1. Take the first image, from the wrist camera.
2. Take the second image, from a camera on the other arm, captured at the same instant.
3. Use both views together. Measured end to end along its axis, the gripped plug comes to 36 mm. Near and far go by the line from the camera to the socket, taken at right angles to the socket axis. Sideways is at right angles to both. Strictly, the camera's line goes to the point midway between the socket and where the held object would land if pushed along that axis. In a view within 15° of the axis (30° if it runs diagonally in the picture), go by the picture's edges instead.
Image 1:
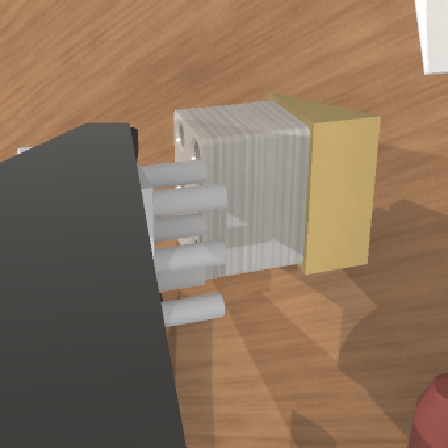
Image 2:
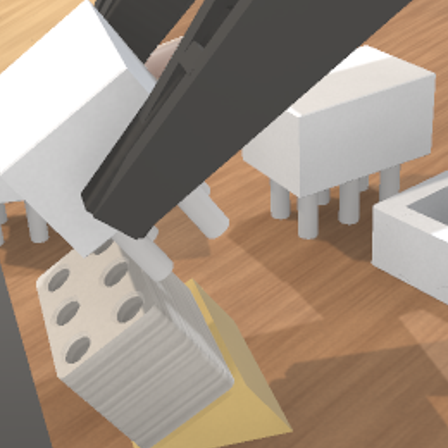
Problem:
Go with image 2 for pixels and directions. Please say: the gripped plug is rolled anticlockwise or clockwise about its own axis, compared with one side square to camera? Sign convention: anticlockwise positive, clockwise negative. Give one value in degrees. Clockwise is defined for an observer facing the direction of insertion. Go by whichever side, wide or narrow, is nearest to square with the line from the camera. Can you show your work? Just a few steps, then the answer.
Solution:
Across its leading end, its midline runs from (140, 242) to (206, 190)
Square to the camera, that would run from (142, 245) to (204, 188)
So it's rolled about 8° clockwise
Final answer: -8
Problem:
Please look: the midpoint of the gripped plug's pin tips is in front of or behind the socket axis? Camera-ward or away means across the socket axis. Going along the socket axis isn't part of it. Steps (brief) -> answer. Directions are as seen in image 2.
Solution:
Image 2: leading end at (173, 216), socket at (89, 291)
Image 1: leading end at (211, 237), socket at (187, 193)
Let g be the gap along the axis, d the offset away from image 2's camera, and s the offset downward in image 2
s ≈ -20.7 mm
In image 2 it looks -1.8 mm out along the axis: 0.86 g + 0.5 d + 0.03 s = -1.8
In image 1 it looks 9.3 mm across the axis (down is positive): -0.97 d - 0.24 s = 9.3
Solving: g = 1.2 mm, d = -4.5 mm
Final answer: In front
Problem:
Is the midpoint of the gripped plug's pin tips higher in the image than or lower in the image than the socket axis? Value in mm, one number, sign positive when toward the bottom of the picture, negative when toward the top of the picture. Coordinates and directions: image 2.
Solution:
-20.7
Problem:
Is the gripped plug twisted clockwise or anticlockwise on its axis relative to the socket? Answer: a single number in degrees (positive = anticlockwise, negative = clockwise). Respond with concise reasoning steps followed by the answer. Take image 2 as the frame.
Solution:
Across its leading end, its midline runs from (140, 242) to (206, 190)
Matched to the socket, that would run from (141, 242) to (206, 190)
So it's rolled about 1° clockwise
Final answer: -1
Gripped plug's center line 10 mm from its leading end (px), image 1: (163, 244)
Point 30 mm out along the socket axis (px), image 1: (55, 211)
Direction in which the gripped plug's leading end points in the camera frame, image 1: [0.96, -0.10, 0.27]
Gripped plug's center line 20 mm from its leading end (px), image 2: (105, 143)
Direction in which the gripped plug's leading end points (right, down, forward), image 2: [0.64, 0.62, 0.45]
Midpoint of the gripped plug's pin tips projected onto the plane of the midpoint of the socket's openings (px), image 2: (177, 221)
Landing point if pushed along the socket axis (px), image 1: (217, 236)
